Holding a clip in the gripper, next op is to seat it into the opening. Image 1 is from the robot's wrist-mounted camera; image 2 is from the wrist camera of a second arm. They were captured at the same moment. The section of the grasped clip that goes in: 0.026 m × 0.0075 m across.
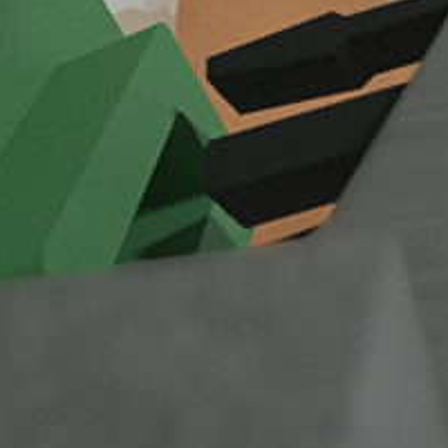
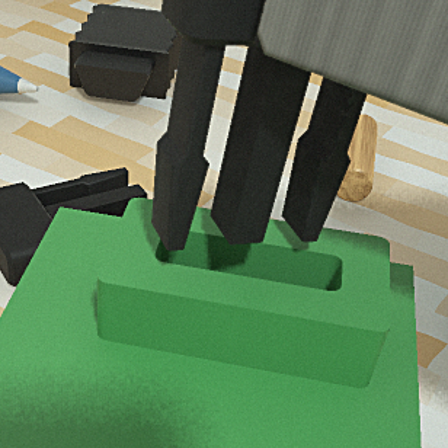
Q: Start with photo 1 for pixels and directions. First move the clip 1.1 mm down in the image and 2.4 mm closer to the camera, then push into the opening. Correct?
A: No. Swing the clip's back end 6° up in the image, pivoting on its tip. Twist it 30° clockwise, as seen from its back end. Then make that move, and push it straight in.
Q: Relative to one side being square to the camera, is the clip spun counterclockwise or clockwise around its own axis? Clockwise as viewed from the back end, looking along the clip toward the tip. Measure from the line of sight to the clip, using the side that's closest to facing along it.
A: Clockwise
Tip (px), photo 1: (221, 186)
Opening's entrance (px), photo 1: (171, 221)
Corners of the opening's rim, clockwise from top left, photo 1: (180, 105), (221, 177), (160, 362), (107, 276)
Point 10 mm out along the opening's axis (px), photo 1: (276, 177)
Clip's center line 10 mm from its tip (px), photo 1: (326, 155)
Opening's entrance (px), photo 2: (248, 258)
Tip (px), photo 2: (235, 231)
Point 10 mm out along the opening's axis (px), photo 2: (259, 200)
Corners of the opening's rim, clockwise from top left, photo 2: (164, 226), (343, 256), (341, 293), (152, 260)
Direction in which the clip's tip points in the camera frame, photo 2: [-0.13, 0.74, 0.66]
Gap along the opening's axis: 4.2 mm
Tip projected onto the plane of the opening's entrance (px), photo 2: (231, 255)
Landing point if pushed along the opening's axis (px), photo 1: (178, 204)
